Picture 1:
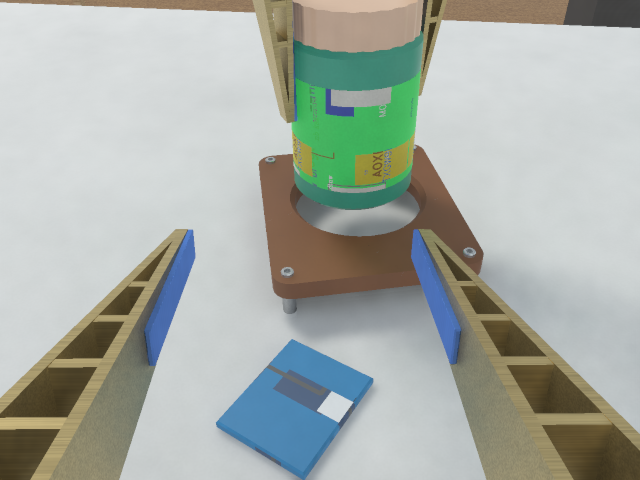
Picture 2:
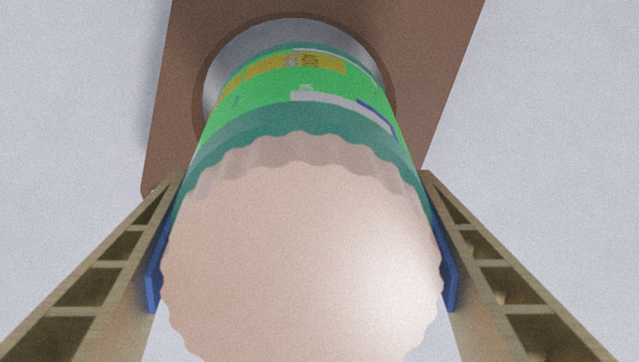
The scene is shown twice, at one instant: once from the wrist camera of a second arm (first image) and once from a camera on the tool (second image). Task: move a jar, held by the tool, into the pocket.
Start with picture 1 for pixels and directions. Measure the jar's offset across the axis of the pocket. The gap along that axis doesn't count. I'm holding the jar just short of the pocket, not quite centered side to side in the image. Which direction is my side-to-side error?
Leftward.
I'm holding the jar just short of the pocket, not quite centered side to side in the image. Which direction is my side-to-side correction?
Rightward.
